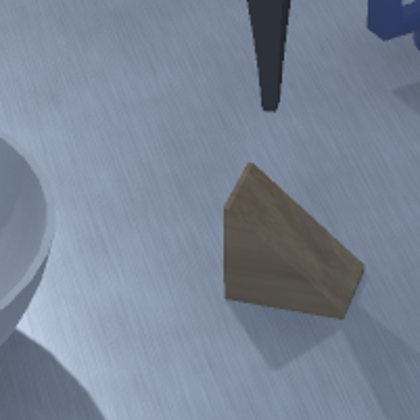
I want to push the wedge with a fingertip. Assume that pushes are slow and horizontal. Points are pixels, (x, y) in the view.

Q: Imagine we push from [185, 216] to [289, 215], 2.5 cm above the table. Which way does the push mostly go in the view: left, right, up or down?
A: right

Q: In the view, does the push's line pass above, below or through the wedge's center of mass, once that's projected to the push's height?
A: Above it

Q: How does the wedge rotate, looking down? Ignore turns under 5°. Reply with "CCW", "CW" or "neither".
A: CW
